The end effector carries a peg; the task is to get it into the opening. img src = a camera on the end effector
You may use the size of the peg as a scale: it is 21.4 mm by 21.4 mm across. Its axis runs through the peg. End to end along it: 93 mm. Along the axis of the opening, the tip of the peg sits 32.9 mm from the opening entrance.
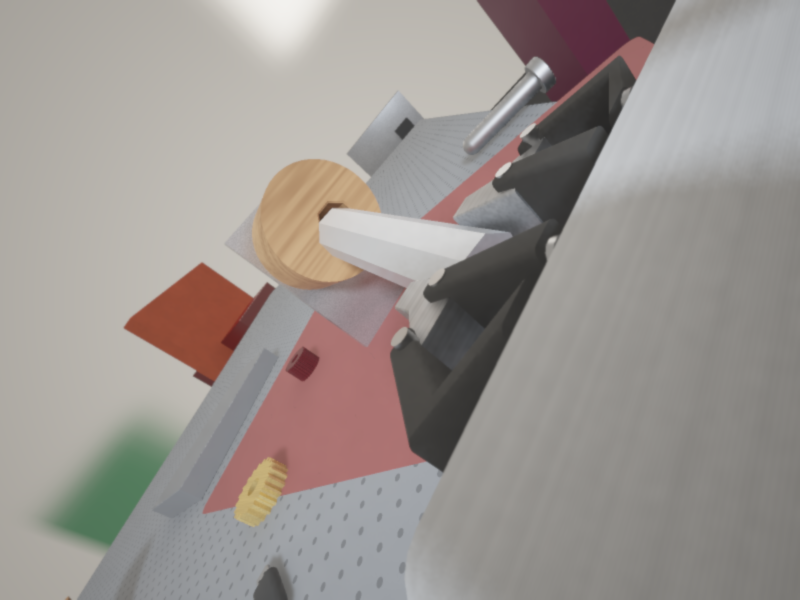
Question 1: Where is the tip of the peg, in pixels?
(341, 232)

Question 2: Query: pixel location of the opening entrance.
(339, 221)

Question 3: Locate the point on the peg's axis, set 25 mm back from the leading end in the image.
(366, 239)

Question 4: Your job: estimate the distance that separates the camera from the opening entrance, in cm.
20.7 cm

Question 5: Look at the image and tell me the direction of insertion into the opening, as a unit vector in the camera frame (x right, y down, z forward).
[-0.47, 0.08, 0.88]

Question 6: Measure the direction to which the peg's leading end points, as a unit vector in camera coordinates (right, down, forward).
[-0.54, -0.27, 0.80]

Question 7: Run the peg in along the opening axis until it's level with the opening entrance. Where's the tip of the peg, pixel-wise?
(321, 247)

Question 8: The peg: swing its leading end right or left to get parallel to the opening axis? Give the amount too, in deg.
6 degrees right

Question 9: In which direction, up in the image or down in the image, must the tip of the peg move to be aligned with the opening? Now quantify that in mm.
15.7 mm up

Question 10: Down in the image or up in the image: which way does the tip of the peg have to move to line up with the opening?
Up

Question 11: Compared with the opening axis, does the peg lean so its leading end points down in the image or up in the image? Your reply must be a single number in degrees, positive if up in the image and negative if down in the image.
20
